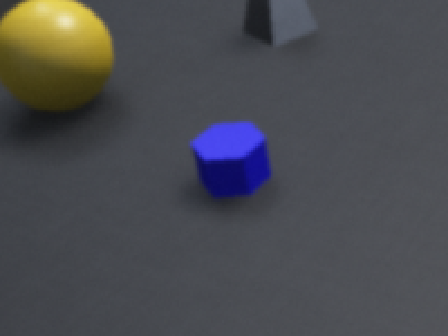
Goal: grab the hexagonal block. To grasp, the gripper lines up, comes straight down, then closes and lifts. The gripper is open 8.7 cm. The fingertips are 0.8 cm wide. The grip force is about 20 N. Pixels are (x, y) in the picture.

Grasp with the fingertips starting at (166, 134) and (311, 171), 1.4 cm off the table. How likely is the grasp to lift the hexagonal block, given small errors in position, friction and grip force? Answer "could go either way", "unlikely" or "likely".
likely
